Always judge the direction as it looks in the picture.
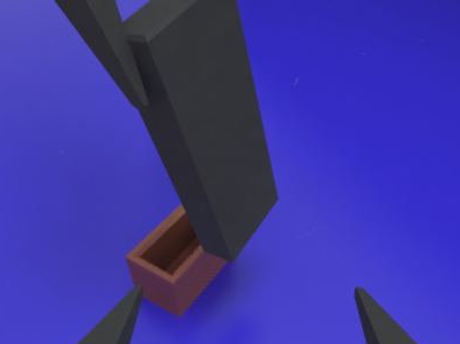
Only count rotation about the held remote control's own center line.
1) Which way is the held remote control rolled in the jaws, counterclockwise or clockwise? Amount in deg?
3 degrees clockwise
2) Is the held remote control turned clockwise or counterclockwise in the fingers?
Clockwise
